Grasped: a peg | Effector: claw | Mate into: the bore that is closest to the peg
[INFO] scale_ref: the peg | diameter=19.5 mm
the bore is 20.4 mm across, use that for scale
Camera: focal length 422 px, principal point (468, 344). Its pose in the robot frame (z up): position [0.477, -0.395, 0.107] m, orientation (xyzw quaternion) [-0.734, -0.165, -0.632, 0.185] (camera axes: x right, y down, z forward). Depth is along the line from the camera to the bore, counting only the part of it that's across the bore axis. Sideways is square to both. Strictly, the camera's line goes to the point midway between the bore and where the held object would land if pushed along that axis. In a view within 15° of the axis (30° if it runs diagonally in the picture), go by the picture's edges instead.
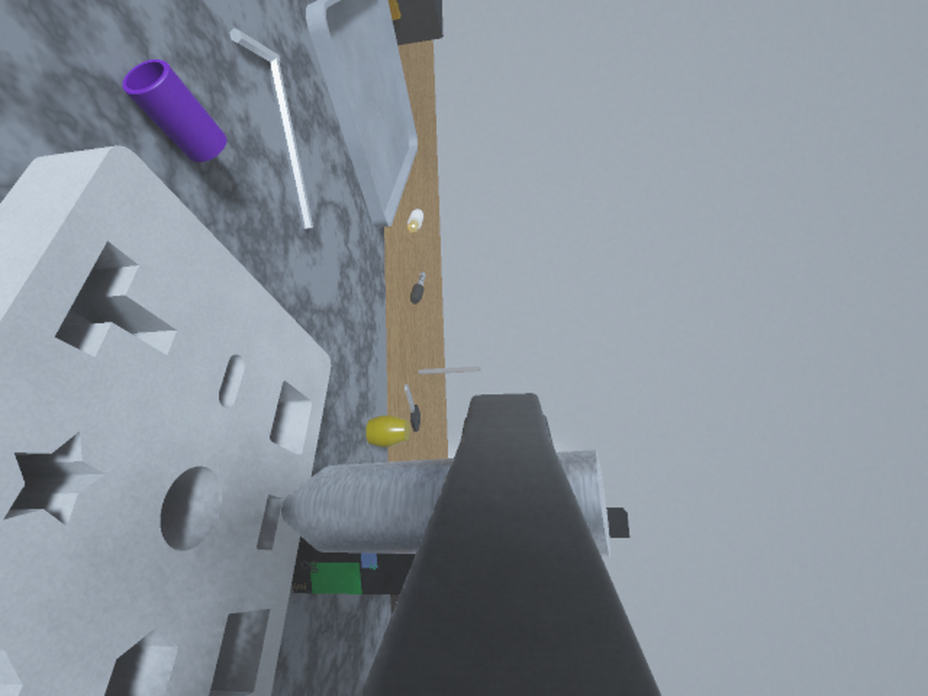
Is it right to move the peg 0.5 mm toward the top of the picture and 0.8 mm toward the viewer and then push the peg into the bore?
No. That move goes the wrong way. Swing the peg's tail end 10.9 degrees away from the viewer, pivoting on its tip. Shift the peg 0.5 mm toward the top of the picture and 0.8 mm away from the viewer. Then guide it straight in.

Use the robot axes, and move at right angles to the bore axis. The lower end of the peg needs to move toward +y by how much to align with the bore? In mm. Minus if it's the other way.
0.6

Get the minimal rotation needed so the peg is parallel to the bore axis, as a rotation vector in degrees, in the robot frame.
[-1, 11, 0]

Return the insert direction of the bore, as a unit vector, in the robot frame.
[0.00, 0.00, -1.00]

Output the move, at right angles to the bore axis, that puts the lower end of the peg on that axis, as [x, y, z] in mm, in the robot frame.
[0.7, 0.6, 0.0]
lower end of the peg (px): (291, 508)
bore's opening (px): (193, 507)
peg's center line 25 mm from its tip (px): (380, 506)
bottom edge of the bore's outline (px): (184, 550)
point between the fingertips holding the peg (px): (508, 487)
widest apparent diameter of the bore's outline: 88 px
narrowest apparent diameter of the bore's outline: 57 px
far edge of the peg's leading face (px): (301, 508)
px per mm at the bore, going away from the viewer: 2.9
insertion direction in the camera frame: [-0.99, 0.06, 0.13]
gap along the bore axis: 27.7 mm
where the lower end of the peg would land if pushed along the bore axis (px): (191, 509)
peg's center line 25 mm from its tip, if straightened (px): (388, 507)
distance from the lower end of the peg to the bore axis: 0.9 mm
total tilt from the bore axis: 10.9 degrees
